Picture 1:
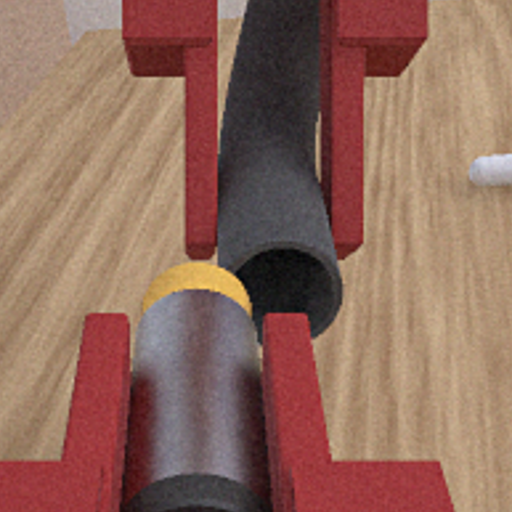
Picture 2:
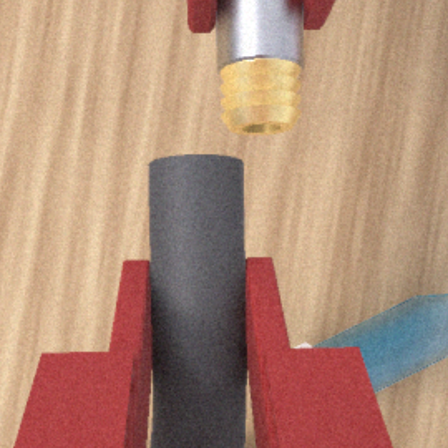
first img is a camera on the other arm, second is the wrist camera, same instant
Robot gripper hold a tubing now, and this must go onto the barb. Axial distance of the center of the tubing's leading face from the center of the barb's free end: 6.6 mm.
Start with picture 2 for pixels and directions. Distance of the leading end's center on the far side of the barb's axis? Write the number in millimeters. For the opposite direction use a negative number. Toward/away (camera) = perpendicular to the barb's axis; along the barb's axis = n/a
+1.6

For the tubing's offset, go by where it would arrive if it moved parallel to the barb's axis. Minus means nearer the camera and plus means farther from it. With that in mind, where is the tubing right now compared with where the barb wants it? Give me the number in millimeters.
+1.6 mm
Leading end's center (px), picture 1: (281, 295)
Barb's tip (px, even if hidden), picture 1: (196, 303)
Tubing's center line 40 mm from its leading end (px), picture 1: (268, 199)
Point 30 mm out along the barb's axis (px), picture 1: (196, 224)
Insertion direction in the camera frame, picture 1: [0.00, 0.54, -0.84]
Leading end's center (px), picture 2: (195, 162)
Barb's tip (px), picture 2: (261, 128)
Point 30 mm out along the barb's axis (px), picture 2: (263, 269)
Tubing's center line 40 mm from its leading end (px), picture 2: (199, 346)
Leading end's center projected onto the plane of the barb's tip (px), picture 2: (195, 132)
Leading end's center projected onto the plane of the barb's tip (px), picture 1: (283, 315)
